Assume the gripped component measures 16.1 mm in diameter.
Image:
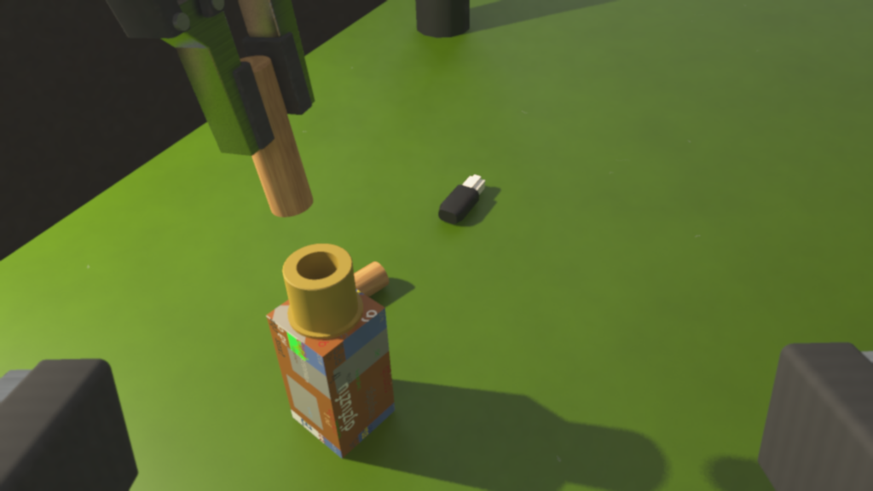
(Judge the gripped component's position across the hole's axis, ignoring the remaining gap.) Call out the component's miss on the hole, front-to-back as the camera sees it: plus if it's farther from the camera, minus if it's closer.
+3 mm

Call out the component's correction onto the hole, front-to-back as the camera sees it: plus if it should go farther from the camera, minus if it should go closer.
-3 mm

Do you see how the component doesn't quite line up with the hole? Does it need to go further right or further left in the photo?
It needs to go further right.

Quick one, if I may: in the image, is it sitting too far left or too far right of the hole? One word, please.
left

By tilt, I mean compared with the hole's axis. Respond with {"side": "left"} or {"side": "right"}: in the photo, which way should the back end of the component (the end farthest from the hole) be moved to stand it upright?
{"side": "right"}

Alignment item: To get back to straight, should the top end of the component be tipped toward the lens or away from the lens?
The top end should be tipped 4° toward the lens.
